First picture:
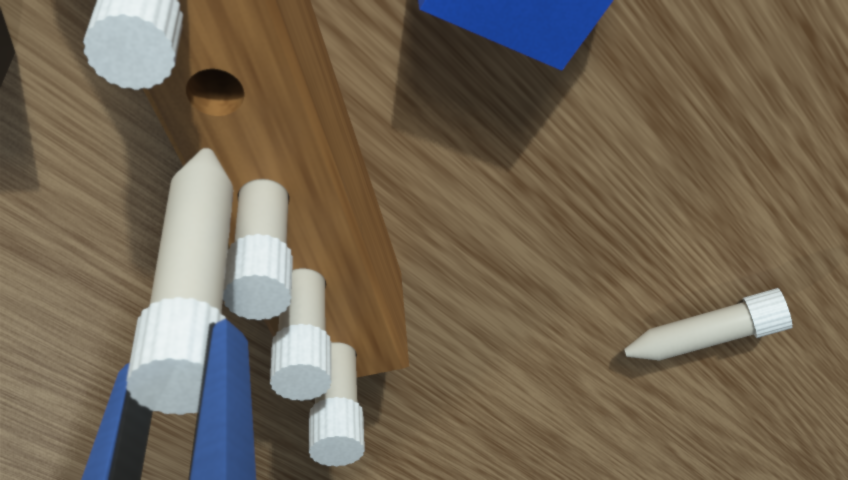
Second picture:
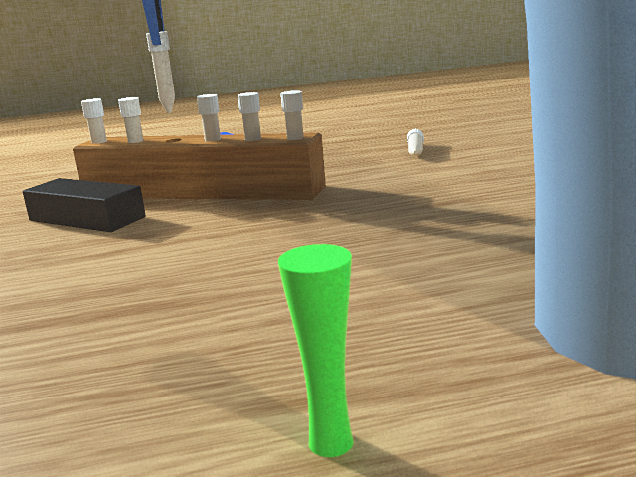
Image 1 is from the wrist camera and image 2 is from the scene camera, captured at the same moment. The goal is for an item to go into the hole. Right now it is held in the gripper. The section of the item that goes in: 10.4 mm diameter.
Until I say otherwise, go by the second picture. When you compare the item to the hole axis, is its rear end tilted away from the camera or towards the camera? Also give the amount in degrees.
Away, 0.1°
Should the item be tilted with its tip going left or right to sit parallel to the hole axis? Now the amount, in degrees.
Right, 0.1°
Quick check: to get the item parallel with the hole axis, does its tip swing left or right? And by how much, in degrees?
Right, 0.1°
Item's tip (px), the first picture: (206, 154)
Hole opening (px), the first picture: (215, 92)
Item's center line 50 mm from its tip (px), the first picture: (175, 384)
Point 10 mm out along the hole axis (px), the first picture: (210, 124)
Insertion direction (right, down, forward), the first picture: [-0.08, -0.70, 0.71]
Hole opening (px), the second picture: (173, 140)
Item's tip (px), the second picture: (169, 112)
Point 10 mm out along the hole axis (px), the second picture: (171, 125)
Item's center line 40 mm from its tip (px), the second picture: (159, 49)
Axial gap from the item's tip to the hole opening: 18.4 mm
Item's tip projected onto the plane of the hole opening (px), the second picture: (173, 140)
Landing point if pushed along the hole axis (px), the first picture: (215, 92)
